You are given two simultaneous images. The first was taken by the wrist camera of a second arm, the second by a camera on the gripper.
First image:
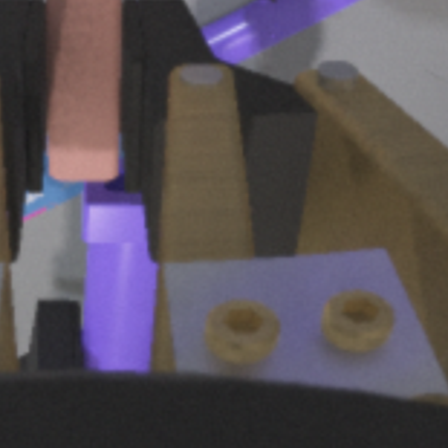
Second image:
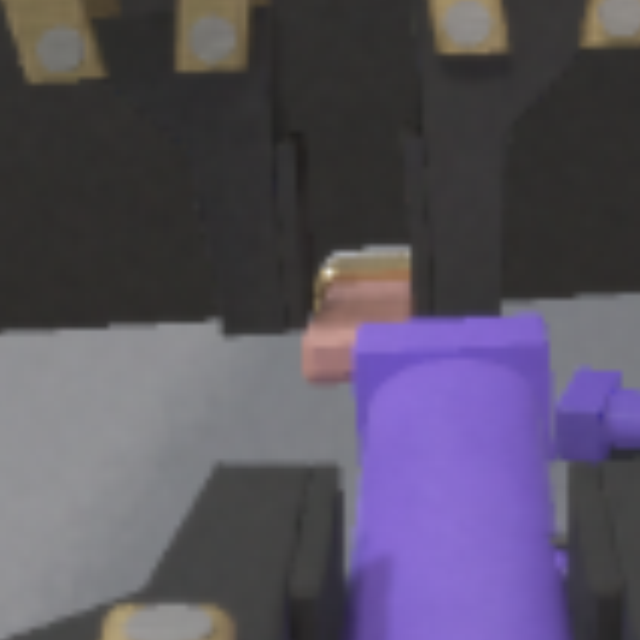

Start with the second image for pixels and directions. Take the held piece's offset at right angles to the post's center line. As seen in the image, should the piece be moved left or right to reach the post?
Left

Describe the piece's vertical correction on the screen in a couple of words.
Move it up

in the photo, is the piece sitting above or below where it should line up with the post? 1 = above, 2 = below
2

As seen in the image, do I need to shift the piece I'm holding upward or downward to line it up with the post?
upward

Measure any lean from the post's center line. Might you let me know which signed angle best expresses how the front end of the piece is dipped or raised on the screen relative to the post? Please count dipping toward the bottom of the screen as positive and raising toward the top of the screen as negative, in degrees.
-12°

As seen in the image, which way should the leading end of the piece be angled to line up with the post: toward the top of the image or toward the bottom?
bottom
